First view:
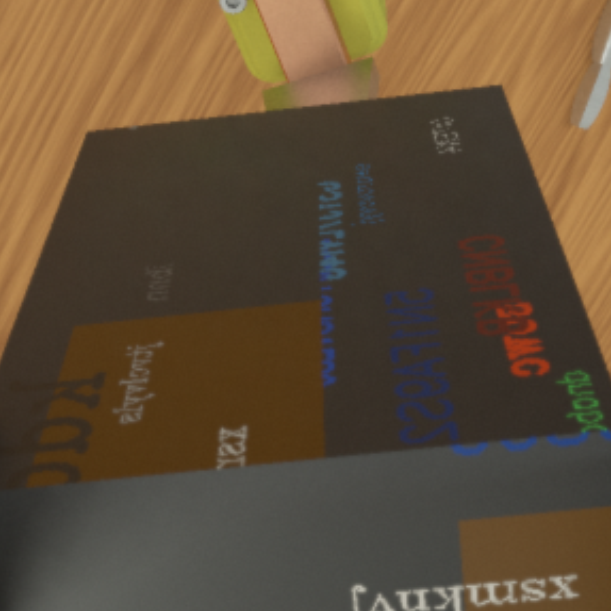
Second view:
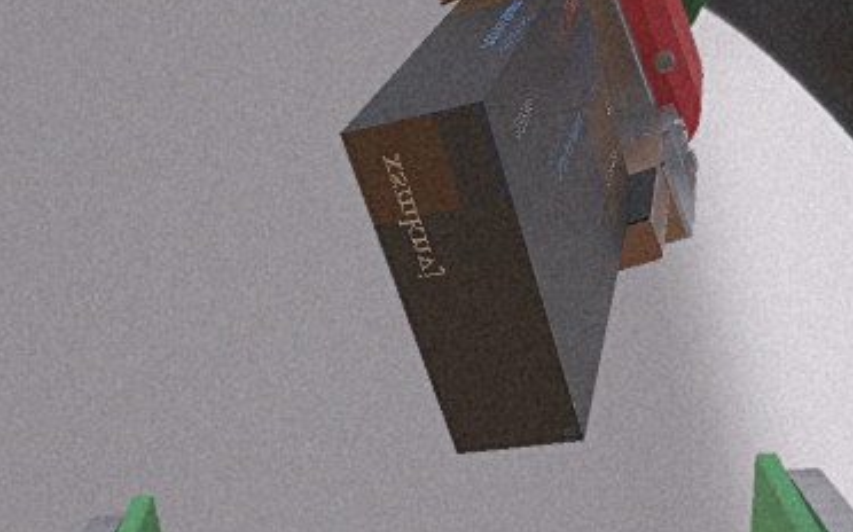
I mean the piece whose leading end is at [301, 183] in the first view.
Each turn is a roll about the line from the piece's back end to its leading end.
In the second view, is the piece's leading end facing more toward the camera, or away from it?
Toward

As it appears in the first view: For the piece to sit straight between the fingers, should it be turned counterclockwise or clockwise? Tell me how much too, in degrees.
Clockwise, 7 deg

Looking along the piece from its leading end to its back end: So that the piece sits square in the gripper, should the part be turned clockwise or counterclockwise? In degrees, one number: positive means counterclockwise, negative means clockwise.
7
